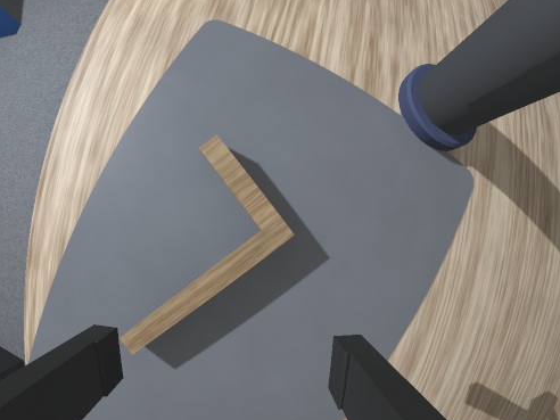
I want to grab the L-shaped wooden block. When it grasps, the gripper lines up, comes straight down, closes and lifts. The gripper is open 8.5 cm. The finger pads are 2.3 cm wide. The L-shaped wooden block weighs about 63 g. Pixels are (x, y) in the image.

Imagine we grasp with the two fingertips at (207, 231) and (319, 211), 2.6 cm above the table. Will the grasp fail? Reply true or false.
true
